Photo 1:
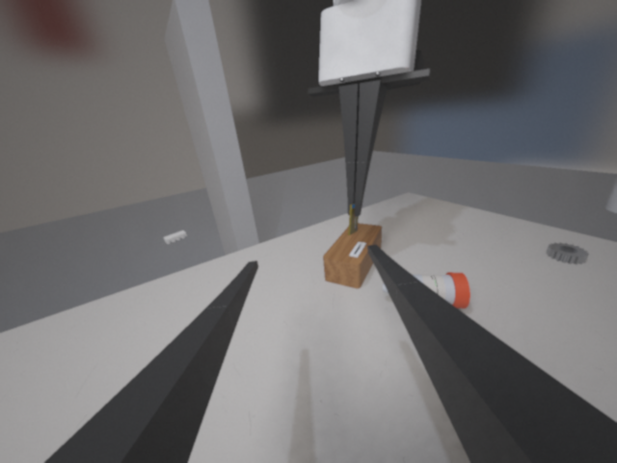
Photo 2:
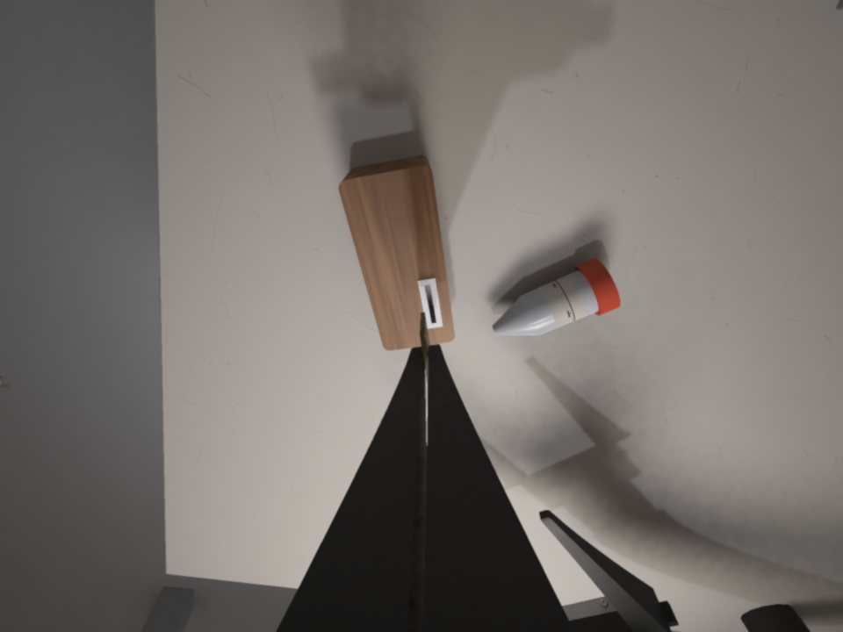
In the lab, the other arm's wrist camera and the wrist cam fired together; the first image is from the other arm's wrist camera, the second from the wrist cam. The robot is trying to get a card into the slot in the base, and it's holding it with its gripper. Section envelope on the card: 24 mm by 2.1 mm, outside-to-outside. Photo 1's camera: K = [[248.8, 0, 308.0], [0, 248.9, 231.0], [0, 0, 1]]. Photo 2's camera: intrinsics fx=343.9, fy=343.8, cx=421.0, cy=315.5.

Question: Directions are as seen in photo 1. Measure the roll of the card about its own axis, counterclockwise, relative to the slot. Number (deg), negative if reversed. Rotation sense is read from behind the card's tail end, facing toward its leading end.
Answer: -1

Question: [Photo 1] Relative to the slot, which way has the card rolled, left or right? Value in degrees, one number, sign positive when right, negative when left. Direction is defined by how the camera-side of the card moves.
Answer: -1

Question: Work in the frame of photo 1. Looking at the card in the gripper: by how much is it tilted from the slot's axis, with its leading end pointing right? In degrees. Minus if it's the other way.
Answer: -5

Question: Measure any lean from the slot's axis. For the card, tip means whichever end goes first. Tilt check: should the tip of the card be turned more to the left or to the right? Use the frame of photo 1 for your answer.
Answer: right

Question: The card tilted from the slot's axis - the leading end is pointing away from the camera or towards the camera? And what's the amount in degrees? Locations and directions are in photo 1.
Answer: Towards, 14°

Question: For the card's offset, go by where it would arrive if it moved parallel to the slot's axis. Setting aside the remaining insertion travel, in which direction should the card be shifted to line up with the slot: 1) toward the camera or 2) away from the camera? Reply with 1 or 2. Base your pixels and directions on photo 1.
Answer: 2

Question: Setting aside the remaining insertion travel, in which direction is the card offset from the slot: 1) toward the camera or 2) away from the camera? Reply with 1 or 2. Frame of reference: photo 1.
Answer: 1
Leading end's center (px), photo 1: (352, 233)
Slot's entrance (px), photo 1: (358, 248)
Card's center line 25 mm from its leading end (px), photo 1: (354, 210)
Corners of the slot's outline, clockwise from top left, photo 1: (360, 243), (362, 243), (355, 254), (353, 254)
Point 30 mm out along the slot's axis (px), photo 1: (357, 224)
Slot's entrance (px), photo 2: (430, 304)
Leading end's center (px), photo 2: (426, 334)
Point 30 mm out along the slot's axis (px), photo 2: (434, 336)
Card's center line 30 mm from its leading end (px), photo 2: (426, 359)
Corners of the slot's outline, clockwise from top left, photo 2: (424, 285), (430, 284), (436, 322), (431, 323)
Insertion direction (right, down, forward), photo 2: [-0.03, -0.54, 0.84]
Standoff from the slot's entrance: 21 mm
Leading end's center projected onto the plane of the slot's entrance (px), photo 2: (424, 312)
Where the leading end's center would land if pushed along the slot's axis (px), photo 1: (353, 250)
